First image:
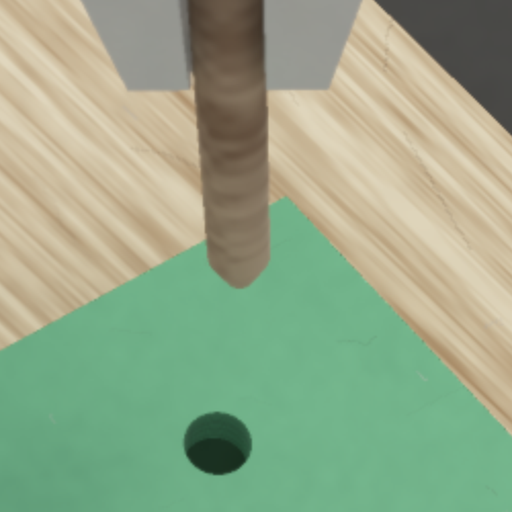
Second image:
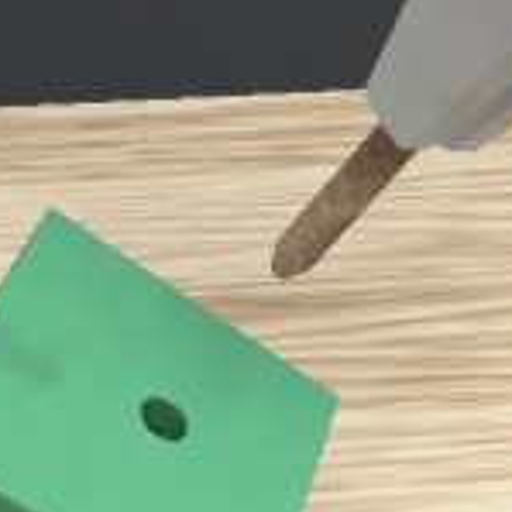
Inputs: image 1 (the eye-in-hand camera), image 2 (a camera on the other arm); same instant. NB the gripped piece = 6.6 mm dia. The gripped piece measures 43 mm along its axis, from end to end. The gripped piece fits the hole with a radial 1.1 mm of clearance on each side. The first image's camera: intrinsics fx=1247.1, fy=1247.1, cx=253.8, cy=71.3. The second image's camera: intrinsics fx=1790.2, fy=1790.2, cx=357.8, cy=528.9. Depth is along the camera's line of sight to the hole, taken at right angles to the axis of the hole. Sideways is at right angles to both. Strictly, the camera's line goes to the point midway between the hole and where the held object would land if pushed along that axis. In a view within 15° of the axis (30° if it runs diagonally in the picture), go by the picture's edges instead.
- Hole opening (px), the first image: (217, 442)
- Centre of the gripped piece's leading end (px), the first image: (239, 276)
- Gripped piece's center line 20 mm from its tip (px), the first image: (233, 152)
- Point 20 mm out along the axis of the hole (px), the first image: (228, 356)
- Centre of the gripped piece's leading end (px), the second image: (278, 271)
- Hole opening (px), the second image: (164, 419)
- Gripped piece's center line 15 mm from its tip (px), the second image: (339, 203)
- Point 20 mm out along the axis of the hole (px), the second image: (225, 343)
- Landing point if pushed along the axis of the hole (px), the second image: (161, 415)
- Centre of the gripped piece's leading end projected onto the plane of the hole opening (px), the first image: (218, 447)
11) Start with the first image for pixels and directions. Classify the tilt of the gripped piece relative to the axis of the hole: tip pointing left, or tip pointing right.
Right
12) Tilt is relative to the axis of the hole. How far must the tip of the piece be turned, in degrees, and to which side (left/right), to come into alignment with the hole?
6 degrees, left
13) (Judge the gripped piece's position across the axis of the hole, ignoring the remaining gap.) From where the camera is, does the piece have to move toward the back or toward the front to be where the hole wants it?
back
